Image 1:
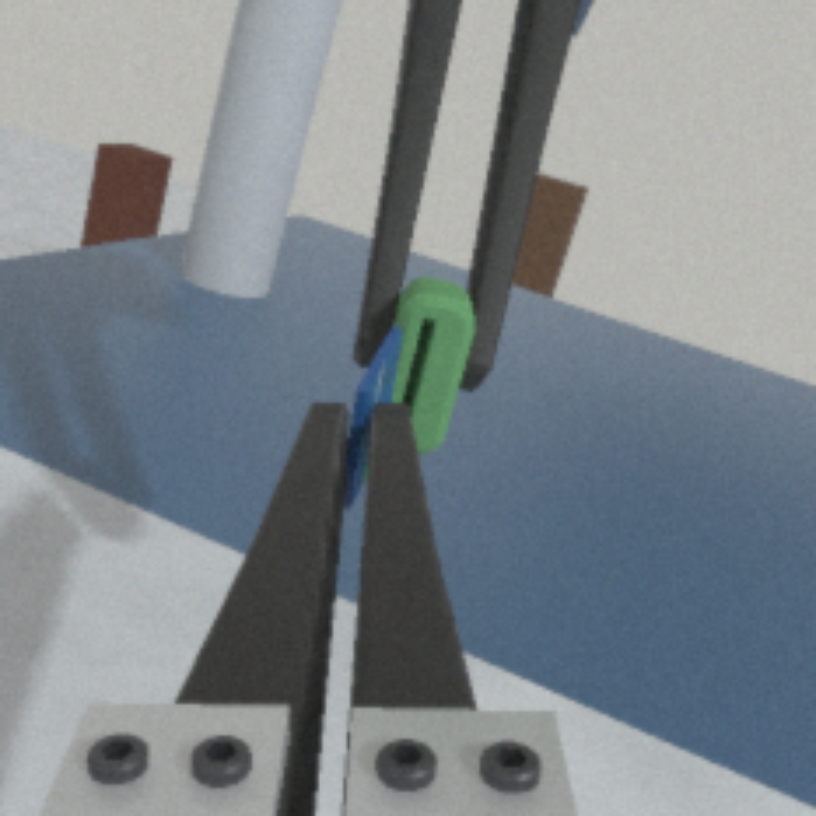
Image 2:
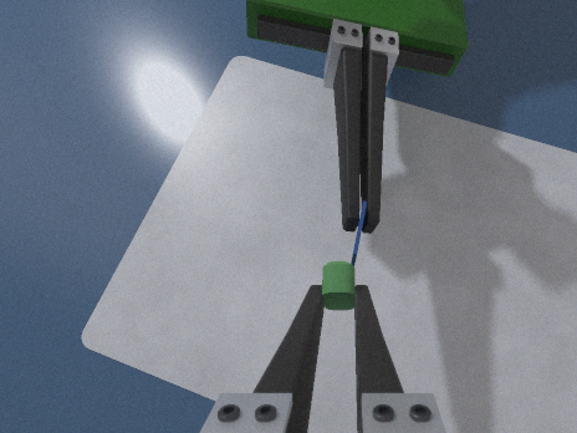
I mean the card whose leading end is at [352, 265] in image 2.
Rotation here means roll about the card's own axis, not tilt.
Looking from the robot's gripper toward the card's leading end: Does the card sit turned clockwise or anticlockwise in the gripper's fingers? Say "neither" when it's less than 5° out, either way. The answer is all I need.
clockwise

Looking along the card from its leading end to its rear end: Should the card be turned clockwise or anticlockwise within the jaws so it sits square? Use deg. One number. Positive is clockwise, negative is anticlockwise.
8

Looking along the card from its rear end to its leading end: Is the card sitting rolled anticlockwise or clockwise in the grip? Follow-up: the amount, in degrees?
clockwise, 8°

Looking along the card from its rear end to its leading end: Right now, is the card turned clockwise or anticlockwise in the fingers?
clockwise
